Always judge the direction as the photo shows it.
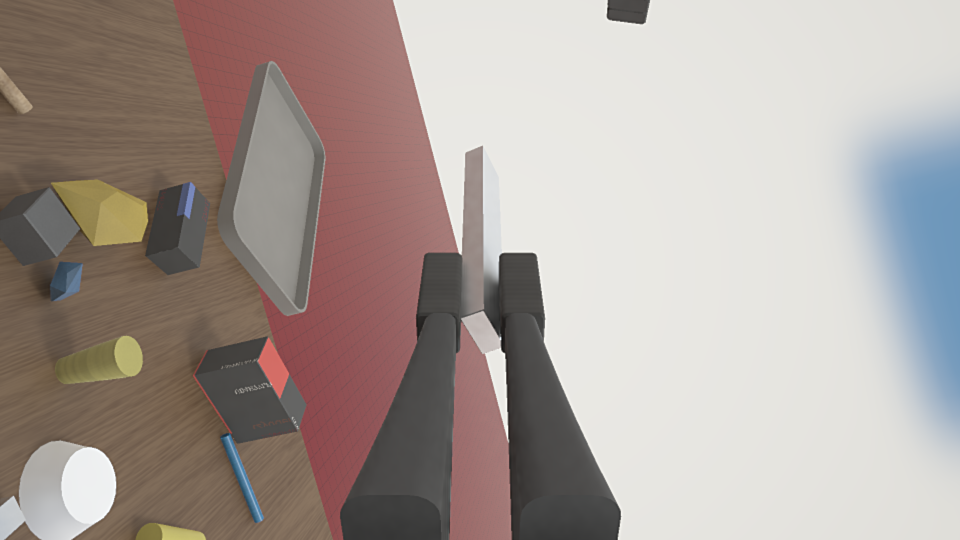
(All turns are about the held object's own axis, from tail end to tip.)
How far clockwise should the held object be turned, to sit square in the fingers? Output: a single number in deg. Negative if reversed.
24.3
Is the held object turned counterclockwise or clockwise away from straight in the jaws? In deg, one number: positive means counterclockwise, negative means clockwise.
24.3
